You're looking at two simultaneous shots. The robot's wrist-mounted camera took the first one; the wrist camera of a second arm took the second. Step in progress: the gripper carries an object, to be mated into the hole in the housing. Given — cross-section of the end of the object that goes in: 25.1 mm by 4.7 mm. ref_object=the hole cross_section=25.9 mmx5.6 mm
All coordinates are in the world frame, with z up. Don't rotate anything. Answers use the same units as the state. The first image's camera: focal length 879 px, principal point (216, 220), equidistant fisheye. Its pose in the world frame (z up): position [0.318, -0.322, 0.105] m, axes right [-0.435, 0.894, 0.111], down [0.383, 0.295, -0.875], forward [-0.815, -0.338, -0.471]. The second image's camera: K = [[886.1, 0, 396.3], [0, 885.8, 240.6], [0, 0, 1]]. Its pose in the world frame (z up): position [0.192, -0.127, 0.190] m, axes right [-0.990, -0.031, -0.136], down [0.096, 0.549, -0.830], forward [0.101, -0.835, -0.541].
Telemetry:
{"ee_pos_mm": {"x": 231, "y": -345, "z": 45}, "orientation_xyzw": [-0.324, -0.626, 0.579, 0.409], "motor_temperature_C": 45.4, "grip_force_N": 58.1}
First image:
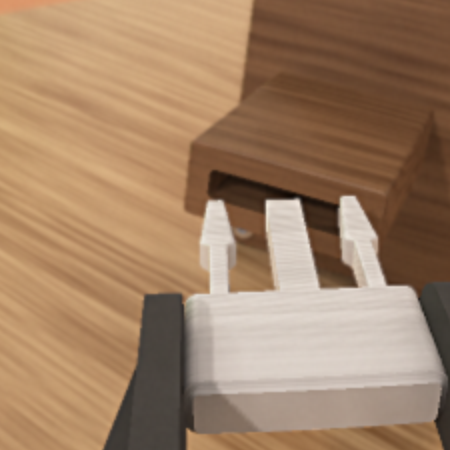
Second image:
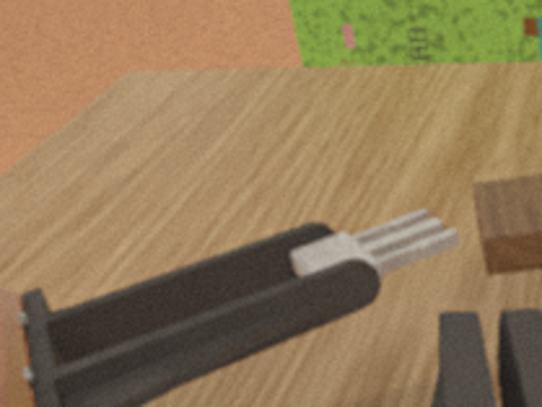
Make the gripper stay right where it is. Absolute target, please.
{"x": 231, "y": -345, "z": 45}
